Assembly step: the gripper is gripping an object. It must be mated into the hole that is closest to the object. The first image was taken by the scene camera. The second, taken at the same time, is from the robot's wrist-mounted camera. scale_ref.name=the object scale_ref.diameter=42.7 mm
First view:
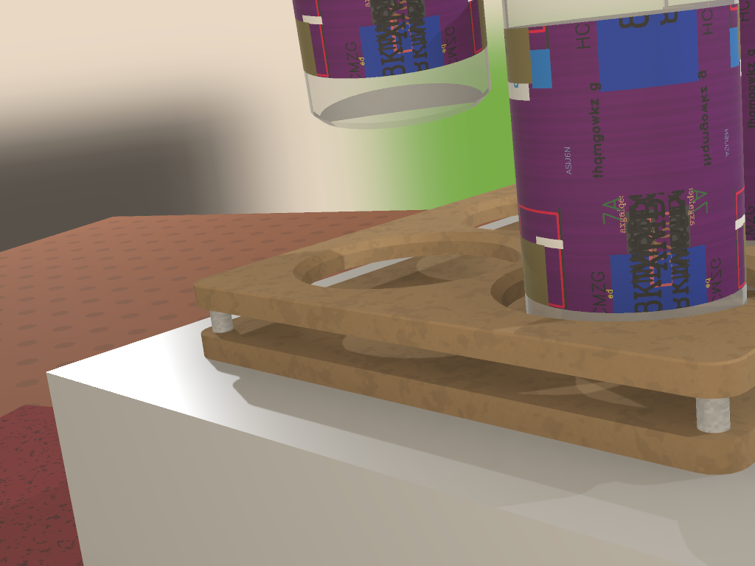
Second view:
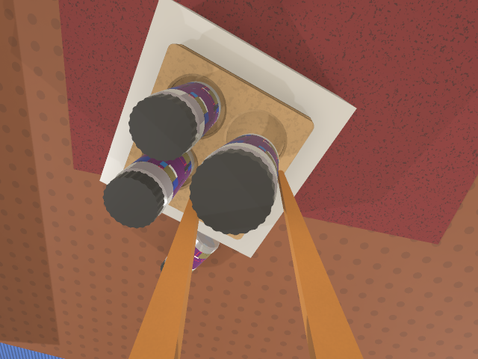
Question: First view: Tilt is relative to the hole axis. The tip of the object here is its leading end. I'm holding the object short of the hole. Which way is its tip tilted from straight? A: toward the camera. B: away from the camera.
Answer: B
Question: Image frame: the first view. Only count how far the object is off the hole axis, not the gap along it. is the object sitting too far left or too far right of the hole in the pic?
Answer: too far right
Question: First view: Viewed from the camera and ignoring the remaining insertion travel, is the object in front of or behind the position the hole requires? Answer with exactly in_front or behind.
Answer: behind
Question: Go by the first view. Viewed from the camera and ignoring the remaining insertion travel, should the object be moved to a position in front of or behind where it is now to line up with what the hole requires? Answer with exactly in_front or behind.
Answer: in_front
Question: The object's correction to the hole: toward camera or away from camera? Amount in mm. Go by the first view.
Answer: Toward camera, 5.2 mm.
